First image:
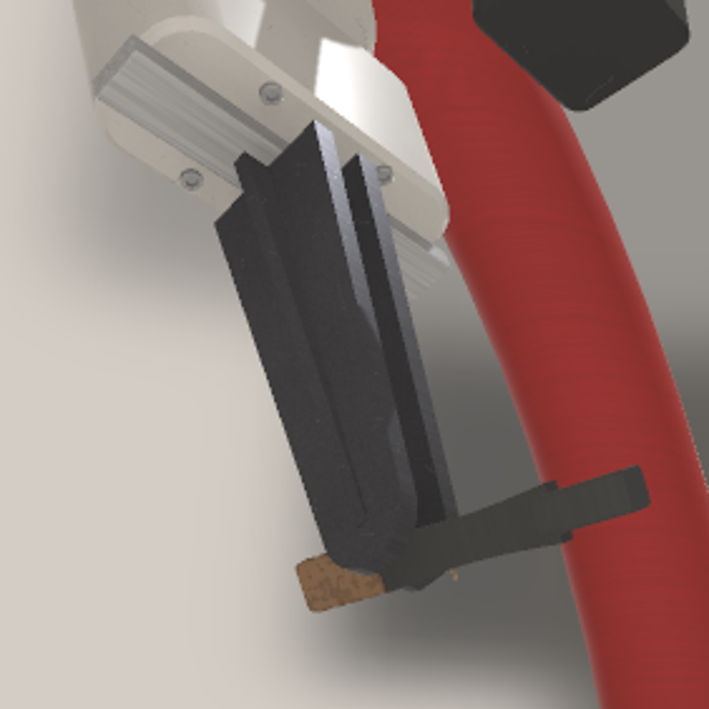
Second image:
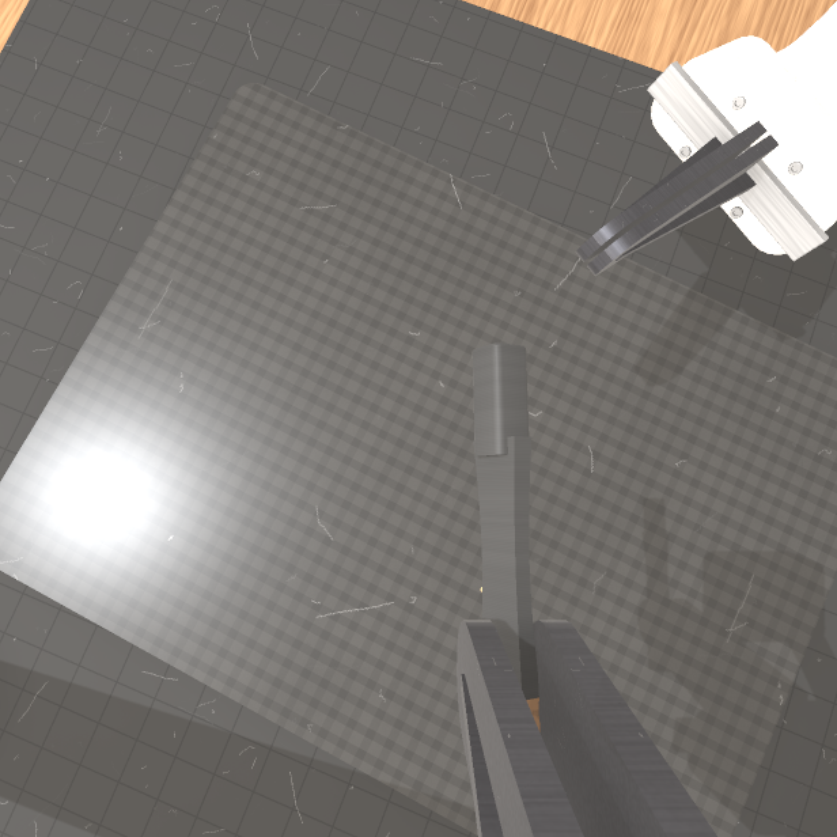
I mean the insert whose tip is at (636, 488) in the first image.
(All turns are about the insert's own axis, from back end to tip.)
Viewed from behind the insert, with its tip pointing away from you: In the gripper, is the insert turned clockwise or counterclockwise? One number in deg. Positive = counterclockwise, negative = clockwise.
-28
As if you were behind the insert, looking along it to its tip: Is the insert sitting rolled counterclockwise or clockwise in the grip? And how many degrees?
28° clockwise
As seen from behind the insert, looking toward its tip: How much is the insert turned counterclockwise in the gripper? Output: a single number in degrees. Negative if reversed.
-28
